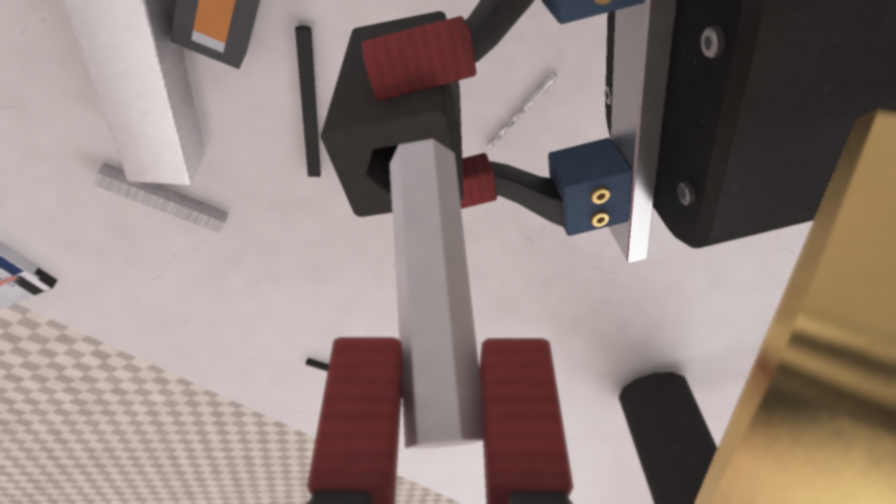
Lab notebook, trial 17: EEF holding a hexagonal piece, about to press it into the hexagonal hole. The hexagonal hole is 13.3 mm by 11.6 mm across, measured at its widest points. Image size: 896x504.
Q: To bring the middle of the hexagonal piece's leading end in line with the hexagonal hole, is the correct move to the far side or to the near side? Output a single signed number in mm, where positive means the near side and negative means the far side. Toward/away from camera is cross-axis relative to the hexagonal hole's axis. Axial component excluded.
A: -13.2
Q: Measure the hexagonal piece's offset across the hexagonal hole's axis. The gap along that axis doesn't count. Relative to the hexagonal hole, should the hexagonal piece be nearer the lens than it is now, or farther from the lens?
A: Farther
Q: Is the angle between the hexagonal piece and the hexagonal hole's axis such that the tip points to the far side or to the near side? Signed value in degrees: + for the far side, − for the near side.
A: -19
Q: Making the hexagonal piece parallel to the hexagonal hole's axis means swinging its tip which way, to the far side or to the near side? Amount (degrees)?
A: Far side, 19 degrees
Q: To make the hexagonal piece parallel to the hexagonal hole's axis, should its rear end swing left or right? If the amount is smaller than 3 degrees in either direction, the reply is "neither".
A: Left
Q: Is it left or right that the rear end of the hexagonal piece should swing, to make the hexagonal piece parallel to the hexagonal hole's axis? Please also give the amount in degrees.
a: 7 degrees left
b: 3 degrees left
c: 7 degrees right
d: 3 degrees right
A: a
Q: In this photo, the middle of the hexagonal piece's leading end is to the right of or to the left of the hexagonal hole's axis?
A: Right
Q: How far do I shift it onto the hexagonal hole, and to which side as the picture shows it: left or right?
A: 4.8 mm to the left
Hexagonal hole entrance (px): (395, 169)
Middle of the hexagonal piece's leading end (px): (421, 158)
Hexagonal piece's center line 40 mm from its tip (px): (441, 387)
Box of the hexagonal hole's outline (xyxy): [366, 145, 425, 192]
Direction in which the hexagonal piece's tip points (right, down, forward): [-0.09, -0.91, 0.41]
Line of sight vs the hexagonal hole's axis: 37 degrees
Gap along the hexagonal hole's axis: 13.2 mm
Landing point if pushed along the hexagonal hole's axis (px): (424, 118)
